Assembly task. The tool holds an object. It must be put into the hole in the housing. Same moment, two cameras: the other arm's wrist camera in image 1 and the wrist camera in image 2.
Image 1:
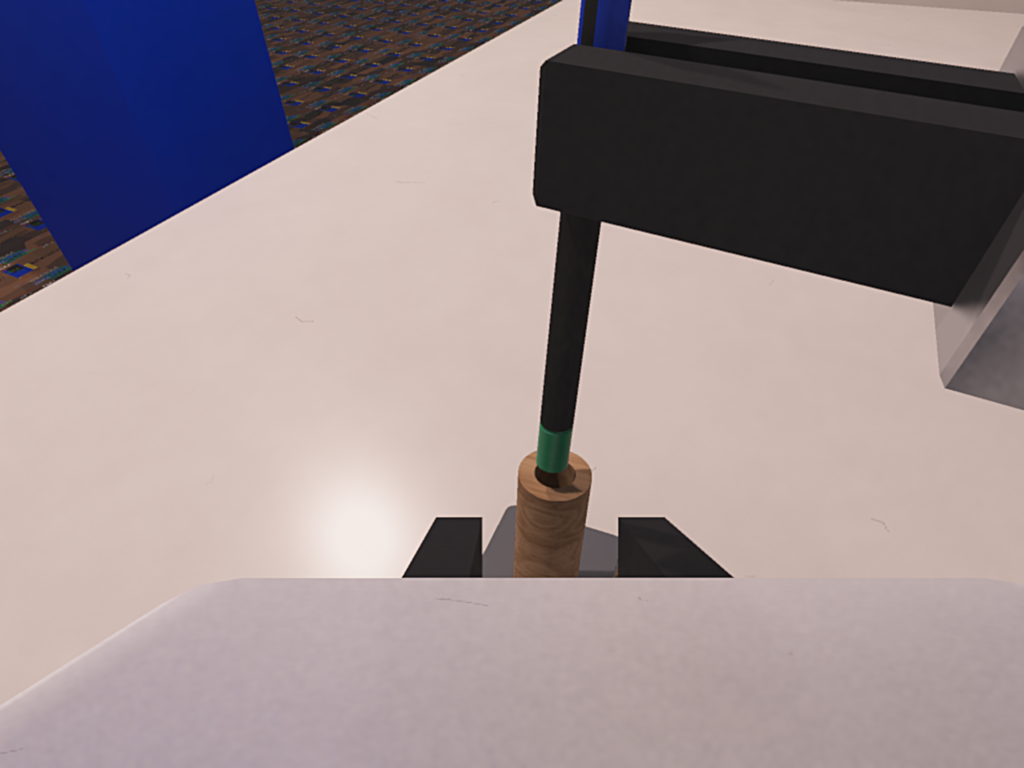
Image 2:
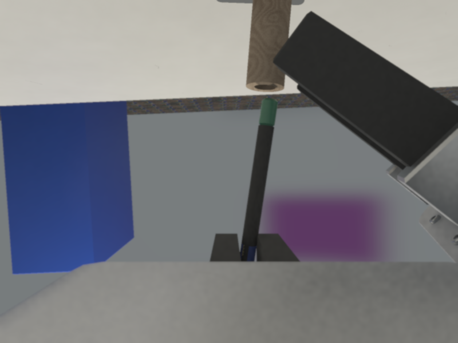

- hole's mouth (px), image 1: x=555, y=473
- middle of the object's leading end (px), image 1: x=551, y=465
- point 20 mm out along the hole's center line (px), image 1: x=561, y=410
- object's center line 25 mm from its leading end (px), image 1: x=562, y=376
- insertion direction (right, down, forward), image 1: [-0.02, 0.80, 0.60]
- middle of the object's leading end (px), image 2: x=270, y=99
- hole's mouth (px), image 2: x=264, y=87
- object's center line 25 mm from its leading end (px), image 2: x=262, y=151
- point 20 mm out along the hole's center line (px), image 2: x=261, y=129
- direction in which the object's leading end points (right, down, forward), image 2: [0.14, -0.99, -0.05]
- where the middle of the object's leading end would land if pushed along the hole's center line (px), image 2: x=271, y=87
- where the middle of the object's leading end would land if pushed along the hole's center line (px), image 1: x=550, y=481
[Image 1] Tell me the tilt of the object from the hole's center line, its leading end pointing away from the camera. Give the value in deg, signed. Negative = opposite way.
-3
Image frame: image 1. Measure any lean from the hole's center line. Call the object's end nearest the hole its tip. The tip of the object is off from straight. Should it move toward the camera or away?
away
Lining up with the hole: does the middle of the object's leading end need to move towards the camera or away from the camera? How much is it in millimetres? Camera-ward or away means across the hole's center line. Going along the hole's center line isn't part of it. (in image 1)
3 mm away
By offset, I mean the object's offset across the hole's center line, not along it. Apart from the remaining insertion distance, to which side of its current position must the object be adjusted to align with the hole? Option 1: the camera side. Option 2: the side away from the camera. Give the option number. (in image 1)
2
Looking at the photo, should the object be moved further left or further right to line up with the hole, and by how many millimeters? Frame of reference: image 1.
Further right, 1 mm
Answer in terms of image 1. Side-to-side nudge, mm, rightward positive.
1 mm
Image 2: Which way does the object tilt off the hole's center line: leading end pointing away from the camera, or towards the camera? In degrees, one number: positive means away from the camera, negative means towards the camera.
1
